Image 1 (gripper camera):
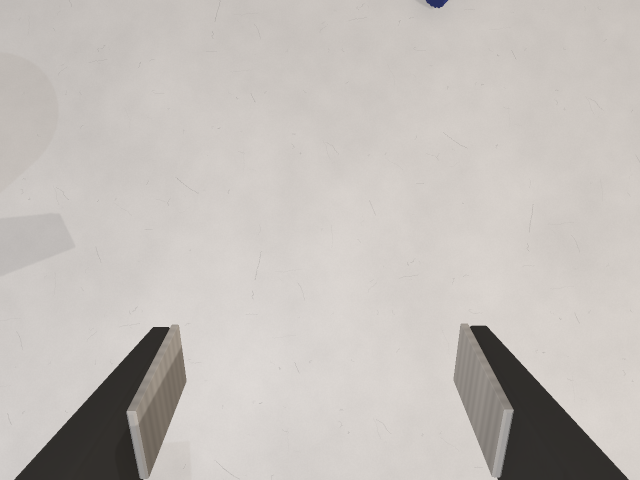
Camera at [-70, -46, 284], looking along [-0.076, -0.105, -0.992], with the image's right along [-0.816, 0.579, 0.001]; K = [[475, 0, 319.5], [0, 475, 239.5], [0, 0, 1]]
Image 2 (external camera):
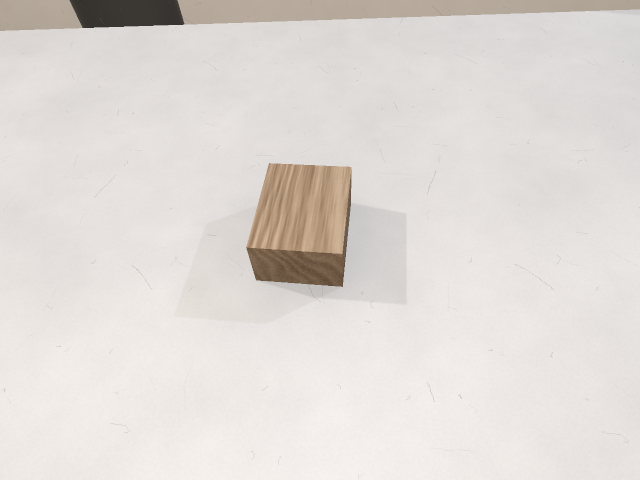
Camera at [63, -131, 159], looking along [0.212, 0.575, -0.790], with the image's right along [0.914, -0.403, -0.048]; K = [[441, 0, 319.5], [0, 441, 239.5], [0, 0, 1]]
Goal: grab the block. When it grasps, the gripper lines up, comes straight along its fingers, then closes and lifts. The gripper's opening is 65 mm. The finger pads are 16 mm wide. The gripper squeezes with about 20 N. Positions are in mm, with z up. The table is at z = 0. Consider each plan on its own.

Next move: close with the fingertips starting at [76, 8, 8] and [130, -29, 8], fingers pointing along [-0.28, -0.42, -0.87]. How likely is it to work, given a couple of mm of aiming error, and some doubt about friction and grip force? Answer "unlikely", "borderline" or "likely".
likely

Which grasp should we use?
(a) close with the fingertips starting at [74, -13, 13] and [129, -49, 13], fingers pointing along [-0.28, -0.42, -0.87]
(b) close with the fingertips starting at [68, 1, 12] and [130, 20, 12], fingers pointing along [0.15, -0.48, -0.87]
(a)

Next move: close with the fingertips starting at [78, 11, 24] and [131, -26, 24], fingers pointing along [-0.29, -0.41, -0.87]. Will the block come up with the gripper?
Yes
